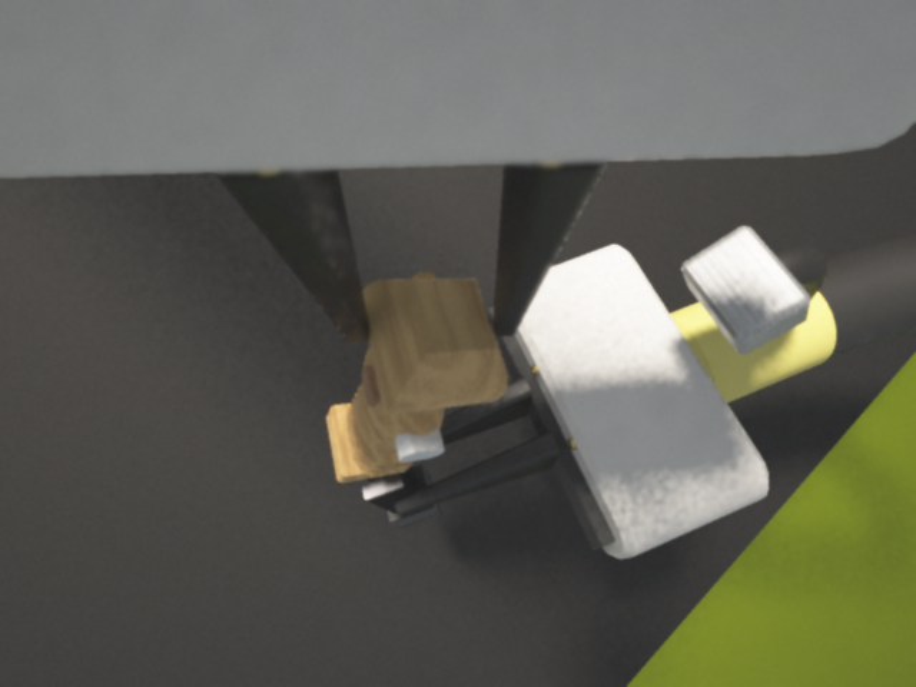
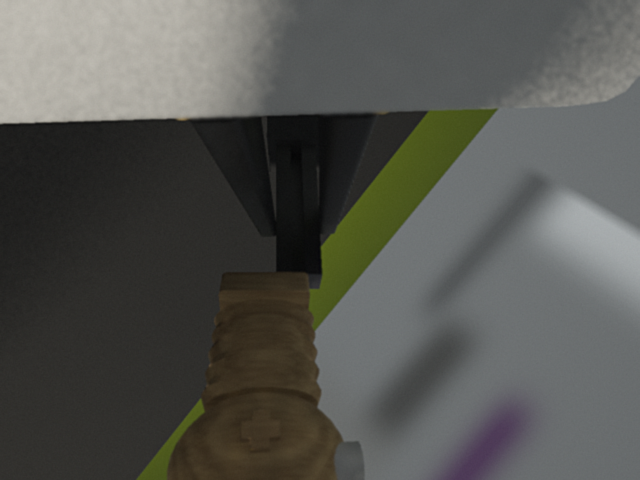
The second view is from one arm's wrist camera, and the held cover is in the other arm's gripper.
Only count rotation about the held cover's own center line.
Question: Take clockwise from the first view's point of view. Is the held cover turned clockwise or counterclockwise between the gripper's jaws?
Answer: Counterclockwise

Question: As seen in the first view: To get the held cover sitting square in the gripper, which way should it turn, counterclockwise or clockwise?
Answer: Clockwise
